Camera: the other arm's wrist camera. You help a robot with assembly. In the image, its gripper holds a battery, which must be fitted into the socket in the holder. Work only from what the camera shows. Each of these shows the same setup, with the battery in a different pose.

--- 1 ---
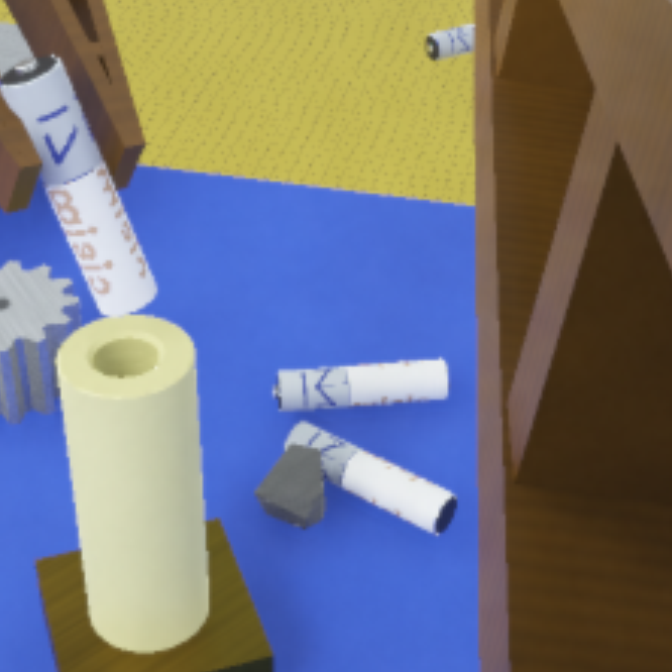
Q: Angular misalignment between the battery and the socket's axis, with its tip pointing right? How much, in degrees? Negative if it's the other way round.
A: 16

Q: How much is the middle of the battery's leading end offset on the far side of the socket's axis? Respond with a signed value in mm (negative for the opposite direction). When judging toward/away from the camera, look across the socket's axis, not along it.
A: -1.6

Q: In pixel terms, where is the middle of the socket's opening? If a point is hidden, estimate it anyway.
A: x=125, y=353

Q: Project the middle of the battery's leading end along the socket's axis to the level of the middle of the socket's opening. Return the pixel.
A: x=134, y=358

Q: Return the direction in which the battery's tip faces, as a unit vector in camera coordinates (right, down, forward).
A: [0.29, 0.81, 0.51]

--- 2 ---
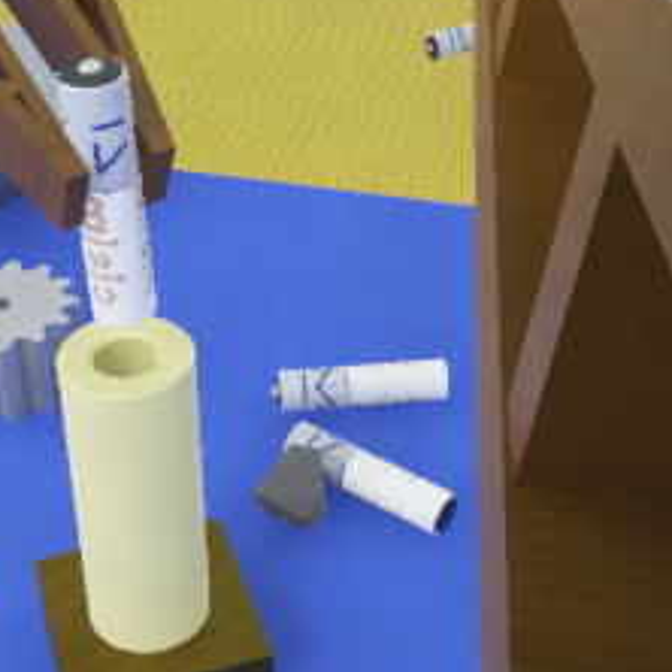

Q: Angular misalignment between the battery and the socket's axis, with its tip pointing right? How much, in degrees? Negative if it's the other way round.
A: 2

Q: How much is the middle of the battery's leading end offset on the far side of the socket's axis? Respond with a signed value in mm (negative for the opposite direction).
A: -8.8

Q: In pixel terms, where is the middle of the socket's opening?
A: x=125, y=353

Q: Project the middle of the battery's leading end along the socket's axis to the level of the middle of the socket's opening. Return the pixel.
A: x=131, y=383

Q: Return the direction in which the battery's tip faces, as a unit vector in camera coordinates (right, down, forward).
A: [0.03, 0.79, 0.61]
